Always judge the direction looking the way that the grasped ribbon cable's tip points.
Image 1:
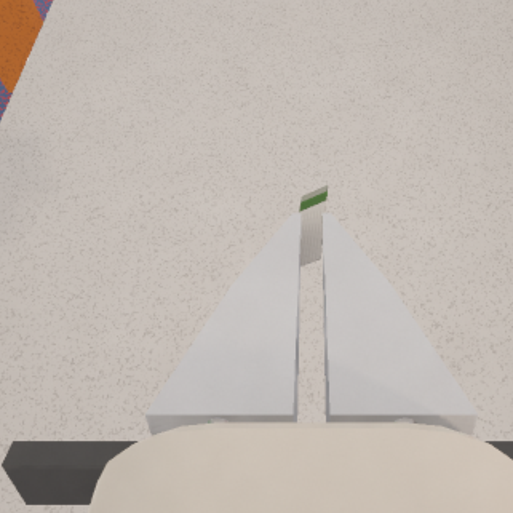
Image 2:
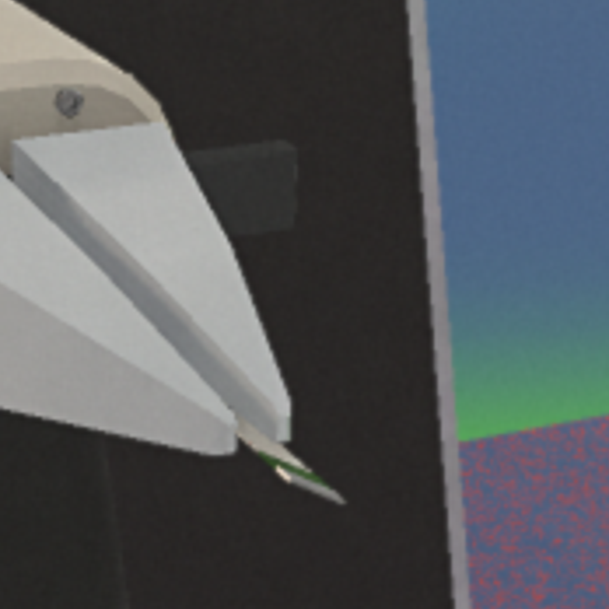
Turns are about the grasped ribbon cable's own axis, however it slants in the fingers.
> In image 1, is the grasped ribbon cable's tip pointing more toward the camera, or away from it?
away

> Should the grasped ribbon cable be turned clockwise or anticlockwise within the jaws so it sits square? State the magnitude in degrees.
30° clockwise

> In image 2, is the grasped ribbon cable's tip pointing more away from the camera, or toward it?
toward

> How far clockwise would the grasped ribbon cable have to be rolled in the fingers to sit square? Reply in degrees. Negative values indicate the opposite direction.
+30
